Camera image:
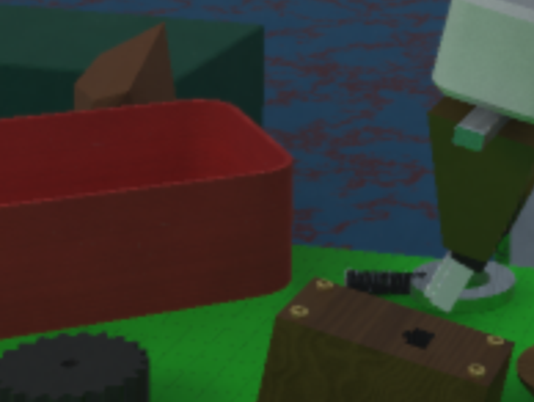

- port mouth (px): [420, 338]
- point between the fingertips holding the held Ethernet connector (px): [476, 241]

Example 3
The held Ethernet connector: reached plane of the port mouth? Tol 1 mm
no
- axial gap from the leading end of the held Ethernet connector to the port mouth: 14 mm
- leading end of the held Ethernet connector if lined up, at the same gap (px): [430, 296]
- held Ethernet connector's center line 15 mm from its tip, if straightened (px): [450, 258]
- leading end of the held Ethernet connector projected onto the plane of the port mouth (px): [429, 344]

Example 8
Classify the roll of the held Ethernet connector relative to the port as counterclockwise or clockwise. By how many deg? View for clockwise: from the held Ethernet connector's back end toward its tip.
Can't tell exactly from this view: probably between 7° counterclockwise and 41° counterclockwise. I'd look again from closer, or from another side.

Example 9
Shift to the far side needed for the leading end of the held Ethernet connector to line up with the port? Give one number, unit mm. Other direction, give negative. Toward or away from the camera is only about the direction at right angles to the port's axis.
2

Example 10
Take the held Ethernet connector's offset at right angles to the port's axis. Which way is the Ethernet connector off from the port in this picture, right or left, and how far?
Right, 3 mm

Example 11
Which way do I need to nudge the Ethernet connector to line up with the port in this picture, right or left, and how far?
Left, 3 mm

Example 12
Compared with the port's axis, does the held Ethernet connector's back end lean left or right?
right

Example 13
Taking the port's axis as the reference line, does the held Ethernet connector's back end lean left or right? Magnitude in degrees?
right, 18°
